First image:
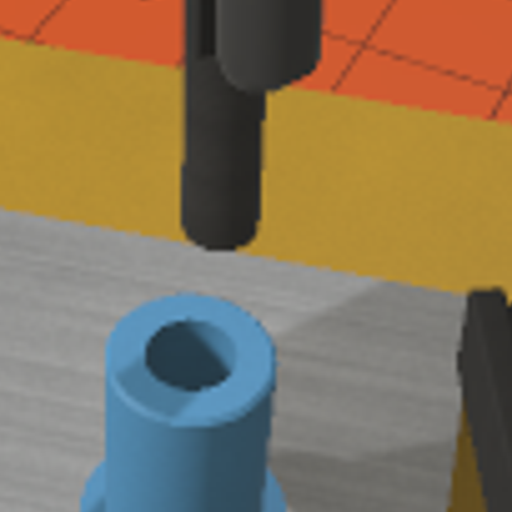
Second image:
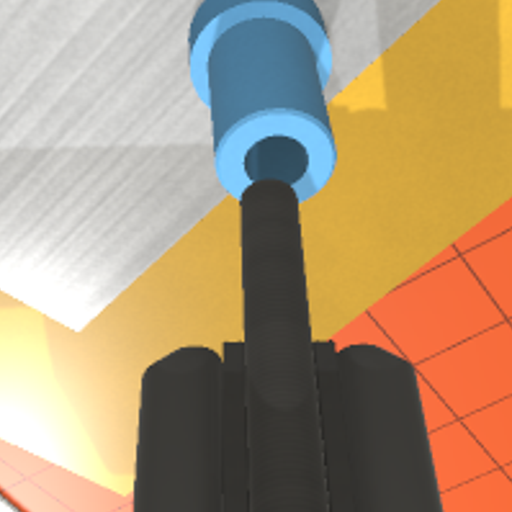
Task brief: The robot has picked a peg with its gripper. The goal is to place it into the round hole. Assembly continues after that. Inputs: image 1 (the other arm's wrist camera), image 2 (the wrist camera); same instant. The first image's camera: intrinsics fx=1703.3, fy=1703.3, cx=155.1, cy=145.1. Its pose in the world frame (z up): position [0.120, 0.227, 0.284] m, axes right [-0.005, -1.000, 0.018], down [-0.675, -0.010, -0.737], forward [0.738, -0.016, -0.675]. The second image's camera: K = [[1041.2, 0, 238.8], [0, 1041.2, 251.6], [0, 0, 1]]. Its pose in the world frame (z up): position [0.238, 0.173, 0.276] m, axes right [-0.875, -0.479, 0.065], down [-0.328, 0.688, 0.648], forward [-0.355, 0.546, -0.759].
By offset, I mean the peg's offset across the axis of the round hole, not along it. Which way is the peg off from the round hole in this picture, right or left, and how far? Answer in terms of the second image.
Left, 1.3 mm

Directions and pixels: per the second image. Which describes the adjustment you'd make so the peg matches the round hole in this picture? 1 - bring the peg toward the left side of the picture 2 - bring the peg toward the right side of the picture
2

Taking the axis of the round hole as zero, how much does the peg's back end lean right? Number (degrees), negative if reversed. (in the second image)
-3

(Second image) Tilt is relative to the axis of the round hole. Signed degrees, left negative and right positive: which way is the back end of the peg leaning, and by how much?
-3°

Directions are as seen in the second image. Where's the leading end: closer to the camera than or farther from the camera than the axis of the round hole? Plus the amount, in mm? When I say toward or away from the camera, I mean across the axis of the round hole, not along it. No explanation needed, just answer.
3.1 mm closer

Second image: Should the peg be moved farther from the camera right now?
Yes

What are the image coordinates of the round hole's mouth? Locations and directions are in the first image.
(191,354)

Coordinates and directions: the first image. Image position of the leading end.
(220,224)

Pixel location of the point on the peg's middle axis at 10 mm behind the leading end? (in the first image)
(223,111)

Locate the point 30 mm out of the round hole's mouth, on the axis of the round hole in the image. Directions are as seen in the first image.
(207,25)

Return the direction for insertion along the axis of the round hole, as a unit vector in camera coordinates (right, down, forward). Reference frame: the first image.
[-0.02, 0.74, 0.68]

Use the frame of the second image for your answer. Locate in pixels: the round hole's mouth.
(276,162)

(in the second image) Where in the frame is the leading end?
(268,202)

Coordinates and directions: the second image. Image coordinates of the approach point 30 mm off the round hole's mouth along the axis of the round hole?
(311,381)

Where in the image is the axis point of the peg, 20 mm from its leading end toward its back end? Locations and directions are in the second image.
(279,360)

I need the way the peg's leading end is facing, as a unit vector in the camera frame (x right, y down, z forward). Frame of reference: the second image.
[-0.02, -0.65, 0.76]

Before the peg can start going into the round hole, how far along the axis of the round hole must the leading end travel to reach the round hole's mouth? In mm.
10.3 mm

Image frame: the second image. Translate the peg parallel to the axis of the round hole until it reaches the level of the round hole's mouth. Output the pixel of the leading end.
(259,139)

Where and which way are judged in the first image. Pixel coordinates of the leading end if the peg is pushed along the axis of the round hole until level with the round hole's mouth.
(214,324)
